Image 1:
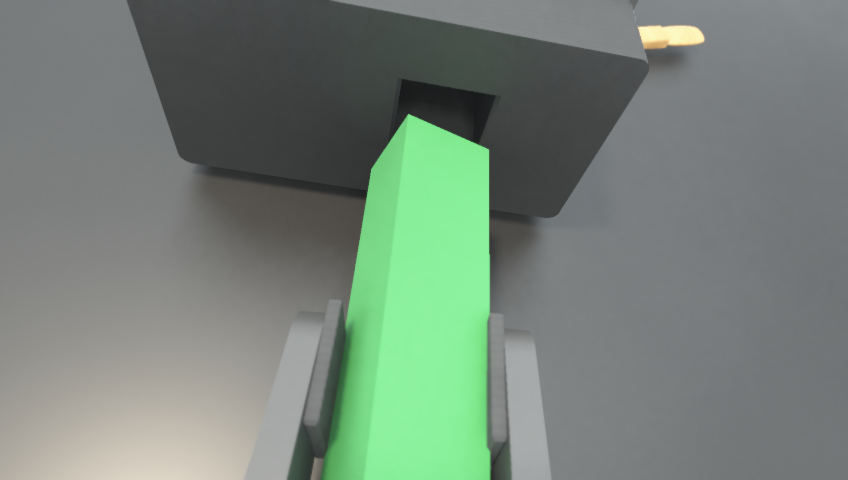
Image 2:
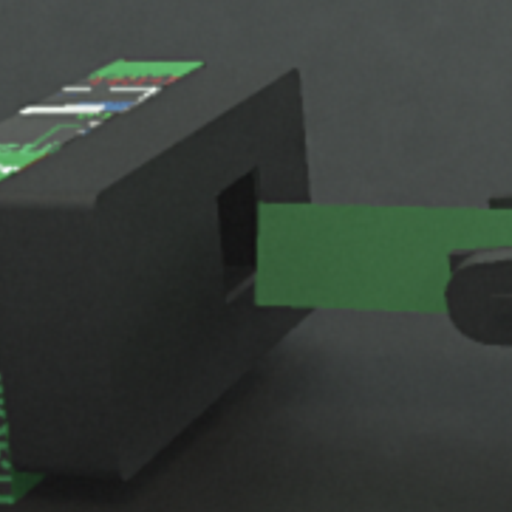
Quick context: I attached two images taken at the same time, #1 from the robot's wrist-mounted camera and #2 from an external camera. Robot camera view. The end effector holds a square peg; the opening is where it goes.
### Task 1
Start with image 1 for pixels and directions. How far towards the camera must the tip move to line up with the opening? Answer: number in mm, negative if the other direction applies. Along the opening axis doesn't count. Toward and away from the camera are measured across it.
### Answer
3.1

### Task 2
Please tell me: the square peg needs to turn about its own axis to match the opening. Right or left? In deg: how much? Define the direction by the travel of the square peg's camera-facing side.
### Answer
left, 18°

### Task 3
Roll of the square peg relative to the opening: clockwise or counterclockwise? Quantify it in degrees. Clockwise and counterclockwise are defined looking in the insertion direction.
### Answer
clockwise, 18°

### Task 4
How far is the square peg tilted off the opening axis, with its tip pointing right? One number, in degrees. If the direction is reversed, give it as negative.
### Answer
0

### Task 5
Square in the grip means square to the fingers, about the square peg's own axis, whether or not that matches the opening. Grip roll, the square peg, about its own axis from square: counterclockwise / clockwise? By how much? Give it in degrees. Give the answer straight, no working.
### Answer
clockwise, 25°

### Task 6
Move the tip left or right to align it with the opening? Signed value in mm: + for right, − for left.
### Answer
1.9

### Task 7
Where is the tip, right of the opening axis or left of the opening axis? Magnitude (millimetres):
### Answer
left, 1.9 mm
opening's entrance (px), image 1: (440, 125)
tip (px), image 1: (428, 159)
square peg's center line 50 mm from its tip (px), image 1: (407, 403)
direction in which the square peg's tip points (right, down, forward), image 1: [0.07, -0.83, 0.56]
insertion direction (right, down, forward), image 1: [0.07, -0.83, 0.56]
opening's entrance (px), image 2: (242, 233)
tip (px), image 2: (276, 254)
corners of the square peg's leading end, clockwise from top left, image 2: (259, 202), (295, 206), (292, 304), (255, 304)
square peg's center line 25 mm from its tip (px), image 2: (407, 259)
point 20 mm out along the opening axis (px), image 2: (346, 236)
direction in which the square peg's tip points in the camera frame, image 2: [-0.92, 0.02, 0.39]
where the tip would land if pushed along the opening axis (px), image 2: (241, 253)
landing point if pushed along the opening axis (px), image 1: (430, 135)

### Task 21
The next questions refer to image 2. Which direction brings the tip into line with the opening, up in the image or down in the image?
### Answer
up

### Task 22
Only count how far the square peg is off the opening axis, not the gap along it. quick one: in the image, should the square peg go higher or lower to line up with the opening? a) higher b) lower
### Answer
a
